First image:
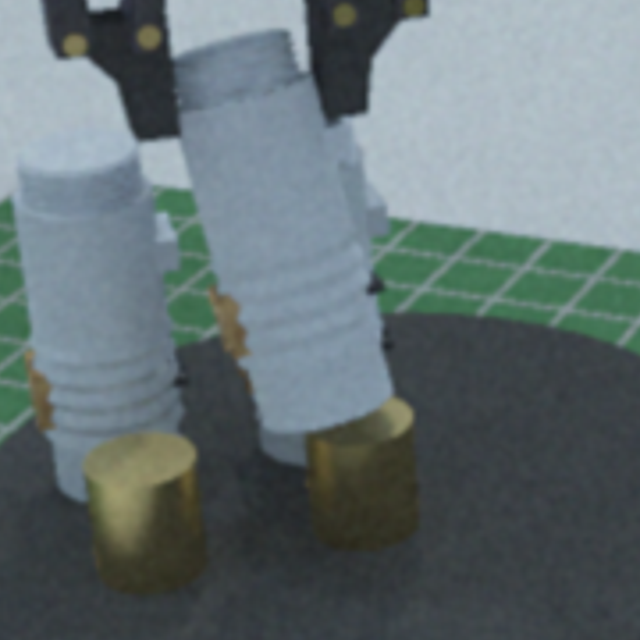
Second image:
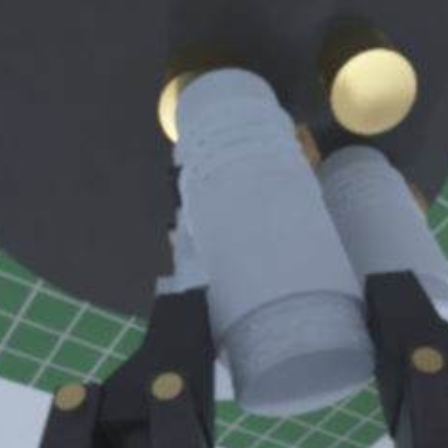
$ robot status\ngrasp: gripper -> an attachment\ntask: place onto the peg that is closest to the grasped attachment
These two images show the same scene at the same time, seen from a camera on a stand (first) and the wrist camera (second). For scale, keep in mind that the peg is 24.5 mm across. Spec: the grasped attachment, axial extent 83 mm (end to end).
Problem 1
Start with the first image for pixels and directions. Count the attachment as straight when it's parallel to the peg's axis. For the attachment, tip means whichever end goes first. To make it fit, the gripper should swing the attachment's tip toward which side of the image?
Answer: Left

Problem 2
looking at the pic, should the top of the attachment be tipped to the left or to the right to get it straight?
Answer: right

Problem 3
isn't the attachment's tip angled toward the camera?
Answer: yes

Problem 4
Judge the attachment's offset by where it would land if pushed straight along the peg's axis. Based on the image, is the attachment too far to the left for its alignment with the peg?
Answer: Yes

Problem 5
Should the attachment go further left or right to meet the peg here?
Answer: right

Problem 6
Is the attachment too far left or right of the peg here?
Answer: left

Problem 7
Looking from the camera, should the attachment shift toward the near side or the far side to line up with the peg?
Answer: Far side

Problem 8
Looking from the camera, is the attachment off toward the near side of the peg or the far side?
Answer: Near side
